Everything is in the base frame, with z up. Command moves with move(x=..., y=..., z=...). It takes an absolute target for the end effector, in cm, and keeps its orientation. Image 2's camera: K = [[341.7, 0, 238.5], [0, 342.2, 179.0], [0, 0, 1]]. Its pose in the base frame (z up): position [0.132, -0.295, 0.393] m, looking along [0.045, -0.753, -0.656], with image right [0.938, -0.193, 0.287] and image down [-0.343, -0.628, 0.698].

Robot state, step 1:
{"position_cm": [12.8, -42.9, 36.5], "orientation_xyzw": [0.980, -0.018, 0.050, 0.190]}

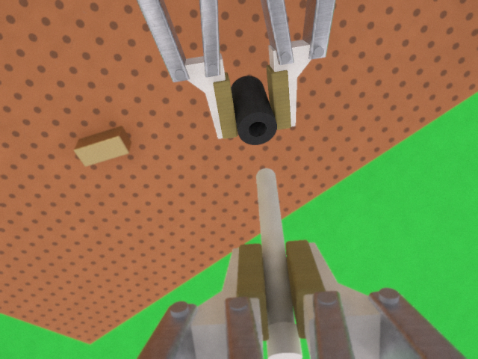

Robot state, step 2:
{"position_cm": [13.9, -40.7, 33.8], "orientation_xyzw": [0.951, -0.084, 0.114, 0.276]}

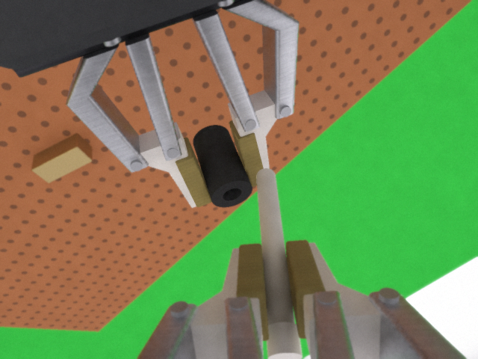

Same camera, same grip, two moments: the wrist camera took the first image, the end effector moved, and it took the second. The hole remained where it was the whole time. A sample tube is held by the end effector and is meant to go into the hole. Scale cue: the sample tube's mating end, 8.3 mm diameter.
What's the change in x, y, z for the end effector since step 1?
[1.1, 2.2, -2.7]

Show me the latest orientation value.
[0.951, -0.084, 0.114, 0.276]
